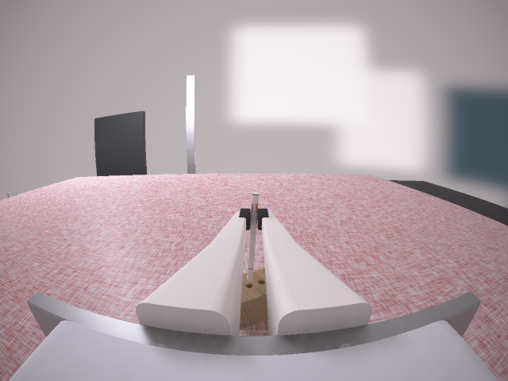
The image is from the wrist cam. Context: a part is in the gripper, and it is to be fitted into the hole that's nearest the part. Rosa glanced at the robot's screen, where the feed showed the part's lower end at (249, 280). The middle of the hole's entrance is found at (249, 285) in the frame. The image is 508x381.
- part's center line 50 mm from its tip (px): (254, 215)
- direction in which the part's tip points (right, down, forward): [-0.06, 0.98, 0.21]
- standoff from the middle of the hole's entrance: 3.3 mm
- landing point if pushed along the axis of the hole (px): (249, 284)
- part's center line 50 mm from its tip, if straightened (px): (249, 215)
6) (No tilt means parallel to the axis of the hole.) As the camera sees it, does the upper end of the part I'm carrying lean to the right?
Yes
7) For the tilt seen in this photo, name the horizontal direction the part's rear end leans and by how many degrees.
Right, 4°
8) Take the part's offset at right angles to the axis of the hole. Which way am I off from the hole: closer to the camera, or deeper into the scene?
Deeper into the scene.
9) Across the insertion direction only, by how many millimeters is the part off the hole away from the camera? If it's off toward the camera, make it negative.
+1.9 mm
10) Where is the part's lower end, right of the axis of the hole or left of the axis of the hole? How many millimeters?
right, 0.1 mm
